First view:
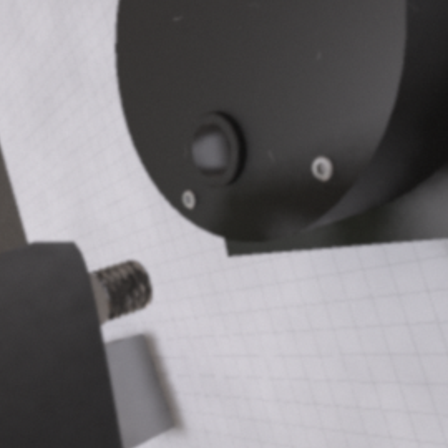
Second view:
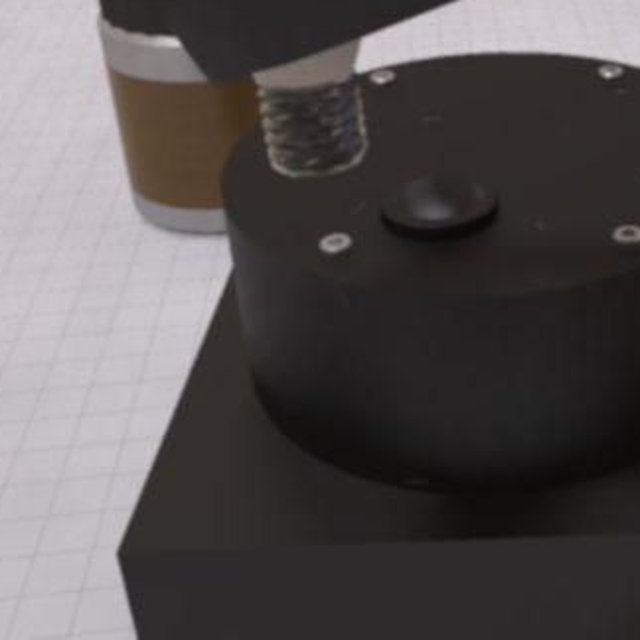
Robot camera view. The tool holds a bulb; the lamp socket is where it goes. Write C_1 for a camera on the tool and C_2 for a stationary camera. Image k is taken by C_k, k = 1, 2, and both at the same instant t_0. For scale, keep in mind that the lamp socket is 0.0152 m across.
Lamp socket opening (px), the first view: (210, 150)
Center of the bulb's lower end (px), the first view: (139, 283)
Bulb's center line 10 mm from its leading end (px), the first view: (107, 293)
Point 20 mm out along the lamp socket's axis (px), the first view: (151, 161)
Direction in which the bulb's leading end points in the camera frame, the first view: [0.83, -0.22, 0.51]
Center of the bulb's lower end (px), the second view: (319, 156)
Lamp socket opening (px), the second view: (438, 196)
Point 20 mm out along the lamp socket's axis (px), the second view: (430, 90)
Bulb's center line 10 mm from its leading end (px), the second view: (309, 92)
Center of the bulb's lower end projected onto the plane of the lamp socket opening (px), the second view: (337, 295)
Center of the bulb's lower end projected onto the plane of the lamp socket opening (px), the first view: (204, 262)
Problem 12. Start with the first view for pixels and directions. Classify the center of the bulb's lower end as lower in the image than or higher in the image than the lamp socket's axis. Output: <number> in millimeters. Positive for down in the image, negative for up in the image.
30
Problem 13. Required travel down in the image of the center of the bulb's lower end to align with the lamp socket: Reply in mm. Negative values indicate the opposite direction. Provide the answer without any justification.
-30
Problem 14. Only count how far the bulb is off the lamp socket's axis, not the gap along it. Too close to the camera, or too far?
Too far.
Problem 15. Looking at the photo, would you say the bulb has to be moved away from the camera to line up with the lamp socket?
No
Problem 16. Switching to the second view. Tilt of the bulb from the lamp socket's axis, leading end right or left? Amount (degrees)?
2.0° right
